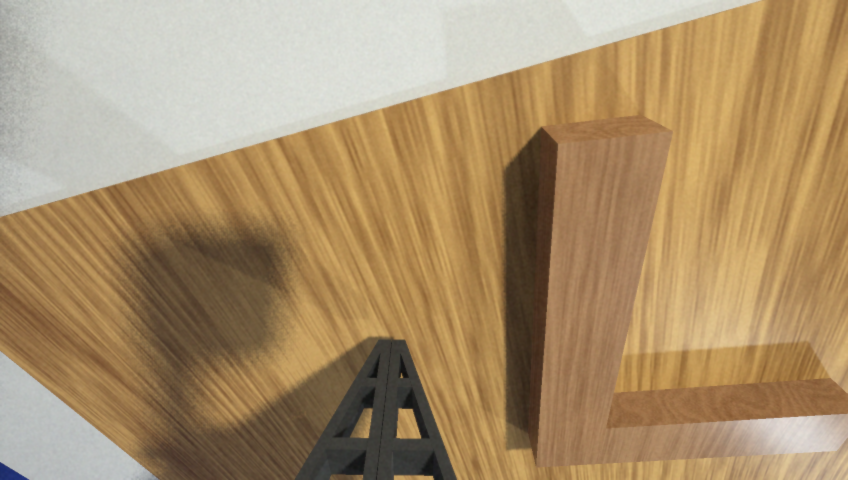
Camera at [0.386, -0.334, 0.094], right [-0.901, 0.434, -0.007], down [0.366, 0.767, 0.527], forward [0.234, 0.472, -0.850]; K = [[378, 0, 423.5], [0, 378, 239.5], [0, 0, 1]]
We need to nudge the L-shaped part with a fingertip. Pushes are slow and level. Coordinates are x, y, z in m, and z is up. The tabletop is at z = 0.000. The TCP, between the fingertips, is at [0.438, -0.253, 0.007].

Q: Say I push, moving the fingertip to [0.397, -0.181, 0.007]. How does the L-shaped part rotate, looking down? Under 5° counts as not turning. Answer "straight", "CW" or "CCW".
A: CCW

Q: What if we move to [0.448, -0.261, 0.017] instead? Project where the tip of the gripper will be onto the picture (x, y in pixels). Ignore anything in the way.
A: [346, 367]

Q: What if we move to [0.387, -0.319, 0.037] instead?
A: [465, 119]

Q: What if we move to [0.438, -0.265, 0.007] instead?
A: [373, 324]

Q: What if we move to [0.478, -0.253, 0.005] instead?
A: [295, 376]

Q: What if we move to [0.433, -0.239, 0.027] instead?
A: [423, 425]
